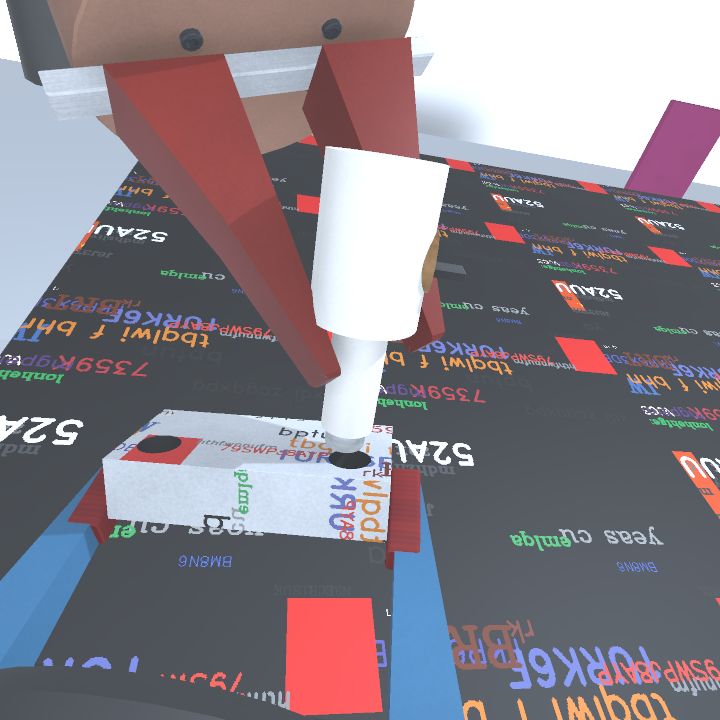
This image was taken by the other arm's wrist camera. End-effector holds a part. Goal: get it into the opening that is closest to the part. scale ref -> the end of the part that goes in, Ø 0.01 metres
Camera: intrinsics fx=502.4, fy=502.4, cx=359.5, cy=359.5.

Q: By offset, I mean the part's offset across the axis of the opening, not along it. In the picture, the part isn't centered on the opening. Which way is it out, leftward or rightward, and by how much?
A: Leftward, 2 mm
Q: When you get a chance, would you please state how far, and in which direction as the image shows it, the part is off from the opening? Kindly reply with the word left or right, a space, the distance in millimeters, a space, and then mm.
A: left 2 mm
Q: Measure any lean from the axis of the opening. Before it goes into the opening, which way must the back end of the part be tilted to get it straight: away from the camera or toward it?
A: The back end must be tilted 8.9° away from the camera.
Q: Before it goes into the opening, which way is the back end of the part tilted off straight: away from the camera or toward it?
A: The back end is tilted 8.9° toward the camera.
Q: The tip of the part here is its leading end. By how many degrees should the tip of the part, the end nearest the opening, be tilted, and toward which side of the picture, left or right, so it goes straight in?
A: 5.2° to the right
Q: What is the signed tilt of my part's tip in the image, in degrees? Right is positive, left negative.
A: -5.2°
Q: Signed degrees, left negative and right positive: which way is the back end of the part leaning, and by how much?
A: +5.2°
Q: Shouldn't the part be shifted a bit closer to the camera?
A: Yes
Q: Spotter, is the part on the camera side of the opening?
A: No
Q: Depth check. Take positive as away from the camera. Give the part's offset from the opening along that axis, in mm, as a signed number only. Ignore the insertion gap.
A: +3
